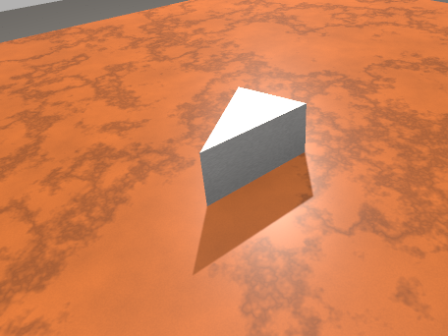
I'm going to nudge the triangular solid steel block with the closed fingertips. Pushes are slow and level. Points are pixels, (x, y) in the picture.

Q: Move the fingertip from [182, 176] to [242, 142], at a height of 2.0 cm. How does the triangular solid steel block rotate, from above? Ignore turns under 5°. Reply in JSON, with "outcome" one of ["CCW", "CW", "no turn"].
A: {"outcome": "CCW"}
